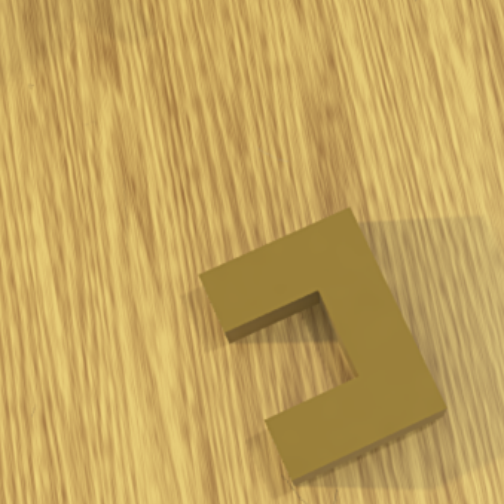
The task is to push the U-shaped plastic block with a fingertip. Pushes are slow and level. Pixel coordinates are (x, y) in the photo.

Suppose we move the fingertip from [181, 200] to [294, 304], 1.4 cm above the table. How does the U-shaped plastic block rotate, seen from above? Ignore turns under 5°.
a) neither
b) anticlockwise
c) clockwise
a
